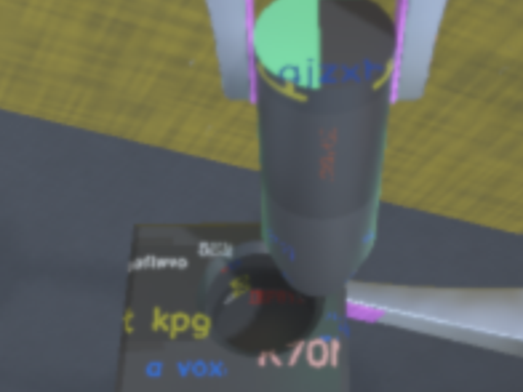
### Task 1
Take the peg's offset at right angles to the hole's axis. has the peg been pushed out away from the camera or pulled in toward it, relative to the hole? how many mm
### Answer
pushed out away from the camera, 6.3 mm
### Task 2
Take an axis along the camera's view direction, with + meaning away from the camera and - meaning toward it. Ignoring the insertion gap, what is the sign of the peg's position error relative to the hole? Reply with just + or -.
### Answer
+
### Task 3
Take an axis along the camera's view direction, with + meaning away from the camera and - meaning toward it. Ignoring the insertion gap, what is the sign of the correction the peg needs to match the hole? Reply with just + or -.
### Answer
-
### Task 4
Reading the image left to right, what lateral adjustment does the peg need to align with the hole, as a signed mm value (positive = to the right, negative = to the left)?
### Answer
-13.2 mm
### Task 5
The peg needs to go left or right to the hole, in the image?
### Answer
Left
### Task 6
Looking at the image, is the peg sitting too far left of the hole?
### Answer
No
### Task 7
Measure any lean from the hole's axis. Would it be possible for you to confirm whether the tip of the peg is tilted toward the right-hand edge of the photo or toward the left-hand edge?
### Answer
It is tilted toward the left-hand edge.
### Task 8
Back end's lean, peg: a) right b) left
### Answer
a
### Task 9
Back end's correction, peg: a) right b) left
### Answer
b
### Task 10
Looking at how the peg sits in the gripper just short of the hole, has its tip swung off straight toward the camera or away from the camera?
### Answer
Its tip has swung 4° toward the camera.
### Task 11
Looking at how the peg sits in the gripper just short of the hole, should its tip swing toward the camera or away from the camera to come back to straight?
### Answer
Its tip should swing 4° away from the camera.
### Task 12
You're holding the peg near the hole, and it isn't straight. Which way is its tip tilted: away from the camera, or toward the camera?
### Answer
toward
